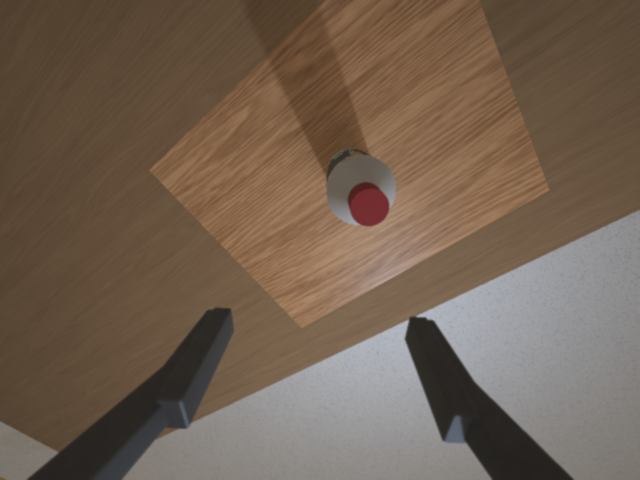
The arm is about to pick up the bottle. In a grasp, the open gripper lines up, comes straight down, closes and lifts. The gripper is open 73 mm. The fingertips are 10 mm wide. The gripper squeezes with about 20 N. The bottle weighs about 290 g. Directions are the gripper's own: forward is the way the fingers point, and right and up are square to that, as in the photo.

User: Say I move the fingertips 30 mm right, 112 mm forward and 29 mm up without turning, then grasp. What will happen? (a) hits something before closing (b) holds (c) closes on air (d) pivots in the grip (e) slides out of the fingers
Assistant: b
